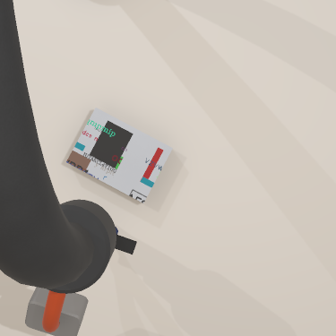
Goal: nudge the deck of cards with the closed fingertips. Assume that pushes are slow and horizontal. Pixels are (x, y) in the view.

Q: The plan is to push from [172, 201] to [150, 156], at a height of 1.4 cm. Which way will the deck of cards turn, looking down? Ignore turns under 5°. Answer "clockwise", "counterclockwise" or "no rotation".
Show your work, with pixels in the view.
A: In the view, it goes mostly up.
The center of mass is at [120, 155].
The push's line passes right of the center of mass.
Pushing up, right of the center of mass, turns it counterclockwise.
Answer: counterclockwise
